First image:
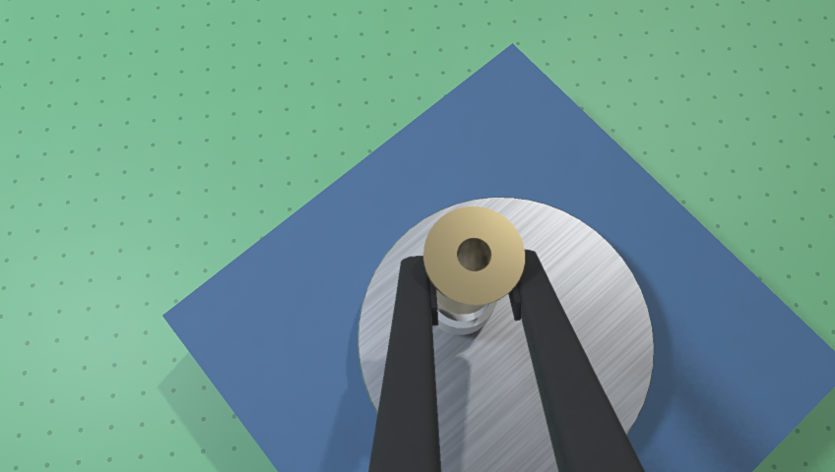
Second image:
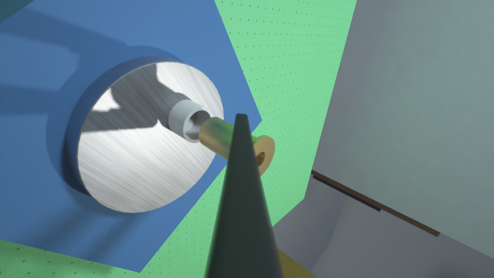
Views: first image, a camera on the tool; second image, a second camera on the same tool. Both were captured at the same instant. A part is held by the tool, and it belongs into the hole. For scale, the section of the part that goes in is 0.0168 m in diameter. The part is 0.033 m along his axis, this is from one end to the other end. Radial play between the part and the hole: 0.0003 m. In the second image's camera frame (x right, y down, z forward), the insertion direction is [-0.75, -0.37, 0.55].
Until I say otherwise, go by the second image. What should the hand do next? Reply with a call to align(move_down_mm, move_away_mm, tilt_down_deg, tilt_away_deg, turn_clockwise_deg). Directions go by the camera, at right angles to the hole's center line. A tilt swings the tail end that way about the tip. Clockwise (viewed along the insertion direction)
align(0.1, 0.1, -2, 1, 0)

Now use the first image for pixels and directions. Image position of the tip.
(463, 283)

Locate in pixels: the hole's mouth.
(461, 291)

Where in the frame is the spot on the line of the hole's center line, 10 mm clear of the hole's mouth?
(463, 283)

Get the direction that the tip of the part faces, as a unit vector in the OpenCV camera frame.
[-0.01, 0.27, 0.96]

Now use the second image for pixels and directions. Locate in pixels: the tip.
(211, 131)

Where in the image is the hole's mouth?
(199, 125)

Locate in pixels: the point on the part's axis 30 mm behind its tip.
(254, 156)

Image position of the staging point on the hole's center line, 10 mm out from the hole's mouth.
(211, 131)

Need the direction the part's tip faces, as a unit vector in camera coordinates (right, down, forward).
[-0.73, -0.40, 0.56]

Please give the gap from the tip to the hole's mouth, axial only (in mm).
10.1 mm

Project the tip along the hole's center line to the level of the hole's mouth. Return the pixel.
(199, 125)

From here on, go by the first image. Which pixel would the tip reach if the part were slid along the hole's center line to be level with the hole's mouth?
(461, 291)
